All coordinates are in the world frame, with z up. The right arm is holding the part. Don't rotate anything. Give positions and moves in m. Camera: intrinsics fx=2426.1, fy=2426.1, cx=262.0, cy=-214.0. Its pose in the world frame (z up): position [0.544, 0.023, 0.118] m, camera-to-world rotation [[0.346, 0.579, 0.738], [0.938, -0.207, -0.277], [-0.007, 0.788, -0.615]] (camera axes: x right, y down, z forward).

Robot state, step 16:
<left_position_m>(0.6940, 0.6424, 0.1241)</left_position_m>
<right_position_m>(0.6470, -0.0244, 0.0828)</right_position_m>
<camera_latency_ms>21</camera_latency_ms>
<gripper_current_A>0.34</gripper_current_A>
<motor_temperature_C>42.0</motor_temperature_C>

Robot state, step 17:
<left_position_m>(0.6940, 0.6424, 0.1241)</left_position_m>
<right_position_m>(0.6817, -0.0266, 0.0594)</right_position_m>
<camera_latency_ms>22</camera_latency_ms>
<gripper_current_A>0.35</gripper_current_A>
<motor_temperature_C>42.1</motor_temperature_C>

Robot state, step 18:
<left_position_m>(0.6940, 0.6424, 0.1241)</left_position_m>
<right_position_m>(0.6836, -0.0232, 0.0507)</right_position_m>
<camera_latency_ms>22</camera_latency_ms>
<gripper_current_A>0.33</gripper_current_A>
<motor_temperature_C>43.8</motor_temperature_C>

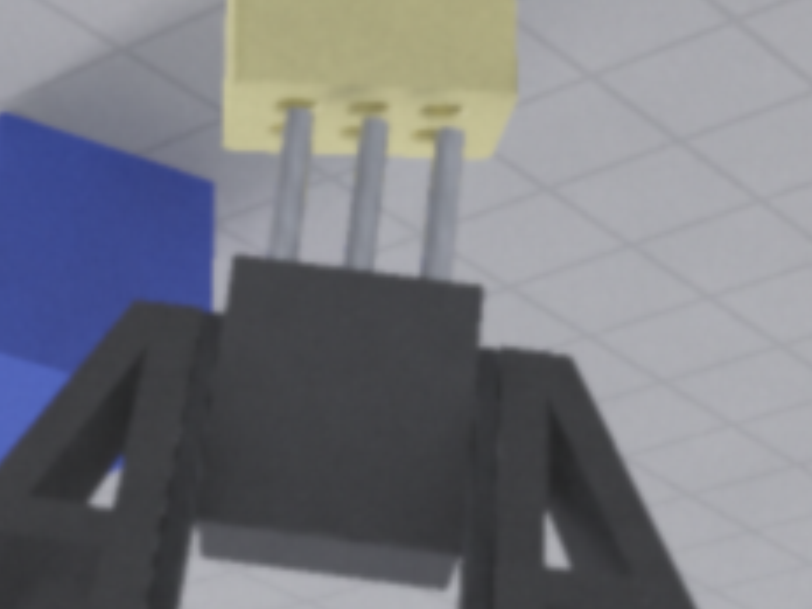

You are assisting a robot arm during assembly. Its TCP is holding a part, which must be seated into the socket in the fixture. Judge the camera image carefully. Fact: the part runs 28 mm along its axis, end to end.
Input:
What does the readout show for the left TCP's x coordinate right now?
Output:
0.6940
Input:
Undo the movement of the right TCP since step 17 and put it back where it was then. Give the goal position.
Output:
(0.6817, -0.0266, 0.0594)
